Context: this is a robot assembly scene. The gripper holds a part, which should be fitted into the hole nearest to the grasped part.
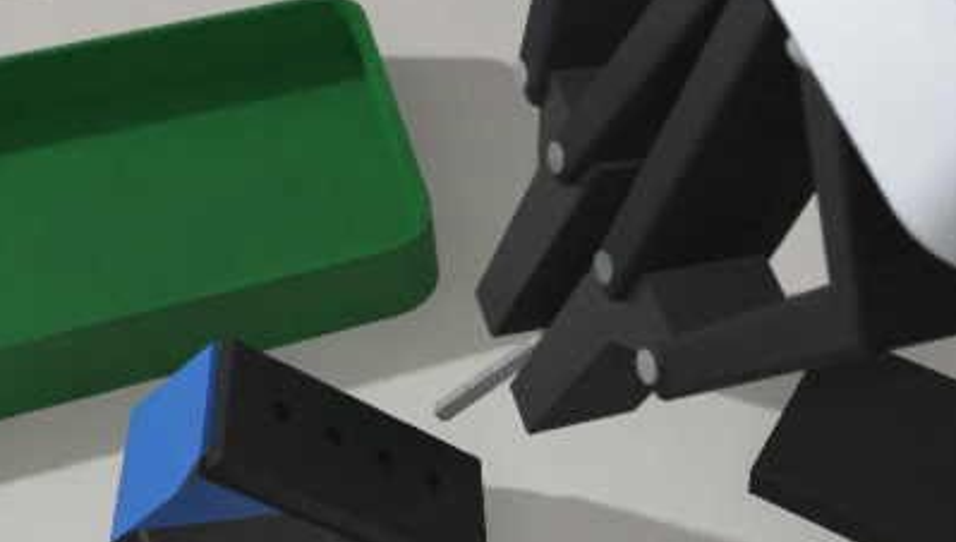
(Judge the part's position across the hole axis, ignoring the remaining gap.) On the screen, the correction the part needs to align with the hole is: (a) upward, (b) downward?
(b) downward
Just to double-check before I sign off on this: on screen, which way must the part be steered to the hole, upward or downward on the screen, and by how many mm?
Downward, 1 mm
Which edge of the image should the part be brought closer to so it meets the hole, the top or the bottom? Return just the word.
bottom
